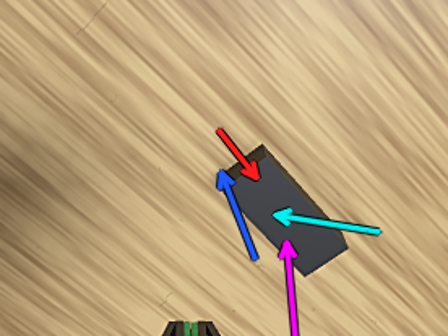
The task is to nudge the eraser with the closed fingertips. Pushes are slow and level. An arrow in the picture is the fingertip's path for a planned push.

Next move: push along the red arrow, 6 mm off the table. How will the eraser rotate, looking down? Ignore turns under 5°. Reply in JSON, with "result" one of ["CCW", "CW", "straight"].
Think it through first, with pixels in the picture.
The push goes from [219, 130] to [256, 177].
In the picture, it goes mostly down.
The center of mass is at [284, 212].
The push's line passes through the center of mass.
Pushing down, through the center of mass, slides it with almost no turn.
Answer: {"result": "straight"}
